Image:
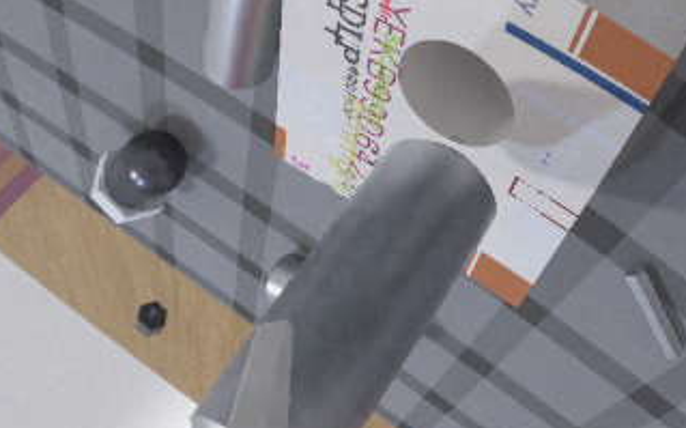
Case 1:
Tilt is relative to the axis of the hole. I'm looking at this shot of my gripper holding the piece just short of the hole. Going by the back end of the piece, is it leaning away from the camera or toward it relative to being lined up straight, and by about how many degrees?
Away from the camera, 2°
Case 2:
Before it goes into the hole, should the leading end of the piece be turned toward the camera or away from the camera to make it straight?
away
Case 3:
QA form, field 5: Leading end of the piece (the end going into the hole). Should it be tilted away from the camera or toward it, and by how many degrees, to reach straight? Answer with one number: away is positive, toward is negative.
2°
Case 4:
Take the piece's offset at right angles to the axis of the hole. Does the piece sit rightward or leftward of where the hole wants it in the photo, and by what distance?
Rightward, 8.4 mm
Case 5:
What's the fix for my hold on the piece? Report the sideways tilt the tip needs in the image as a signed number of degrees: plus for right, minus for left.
3°
